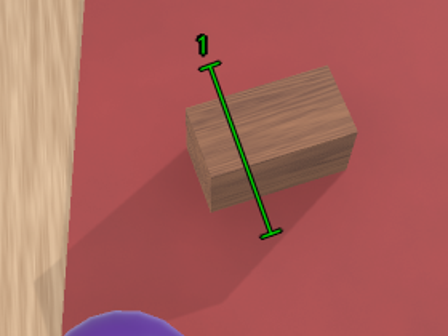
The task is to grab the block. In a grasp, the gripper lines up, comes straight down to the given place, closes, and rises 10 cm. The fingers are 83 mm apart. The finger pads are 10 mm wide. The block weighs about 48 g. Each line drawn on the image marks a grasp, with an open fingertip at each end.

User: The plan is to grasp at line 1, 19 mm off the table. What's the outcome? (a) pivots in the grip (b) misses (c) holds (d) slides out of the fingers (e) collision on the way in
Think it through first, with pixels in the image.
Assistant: Open fingertips: (209, 66) and (271, 233)
Way in: clear.
The fingers overlap it by 19 mm from their tips.
Width at the pads: 32 mm
Once gripped, the pads press on it head-on.
Weight: about 48 g
Center of mass: (268, 140), 13 mm horizontally from the middle of where it's gripped
The pads can hold that.
Answer: c
